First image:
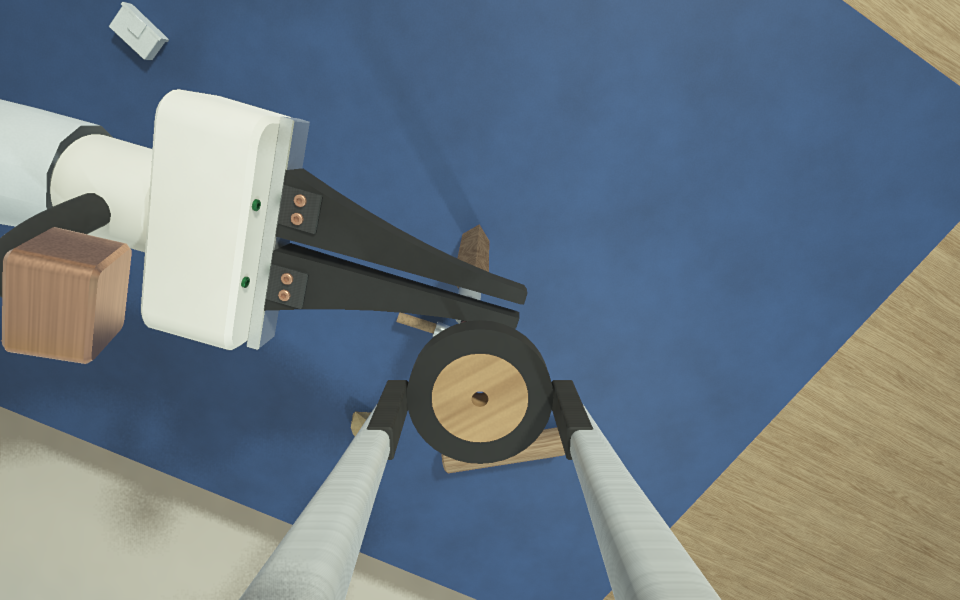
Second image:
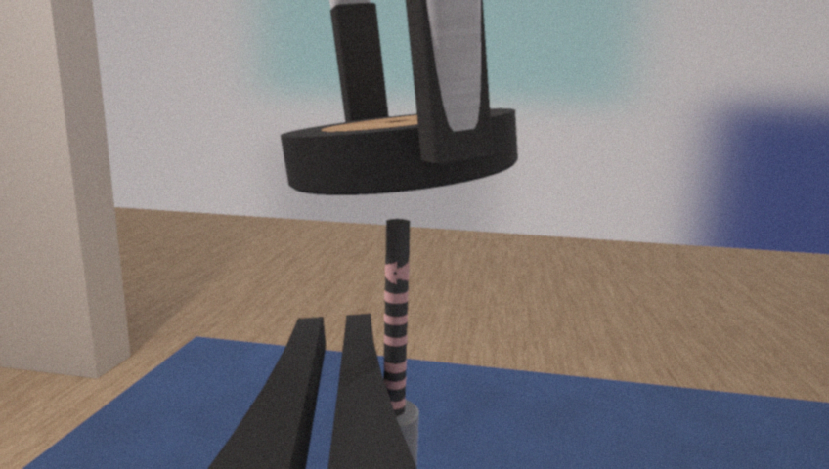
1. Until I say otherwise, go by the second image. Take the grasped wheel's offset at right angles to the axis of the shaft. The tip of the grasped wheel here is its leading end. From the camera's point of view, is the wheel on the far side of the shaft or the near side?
The far side
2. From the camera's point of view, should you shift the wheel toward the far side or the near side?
The near side
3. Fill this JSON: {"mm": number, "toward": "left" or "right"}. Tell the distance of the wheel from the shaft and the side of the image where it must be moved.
{"mm": 0.9, "toward": "left"}
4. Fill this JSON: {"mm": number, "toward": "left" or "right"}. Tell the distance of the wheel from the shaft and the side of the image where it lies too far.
{"mm": 0.9, "toward": "right"}
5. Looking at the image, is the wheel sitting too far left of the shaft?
No
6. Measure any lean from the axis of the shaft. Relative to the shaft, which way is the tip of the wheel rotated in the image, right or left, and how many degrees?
Right, 8 degrees
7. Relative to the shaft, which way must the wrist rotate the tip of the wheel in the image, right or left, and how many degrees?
Left, 8 degrees
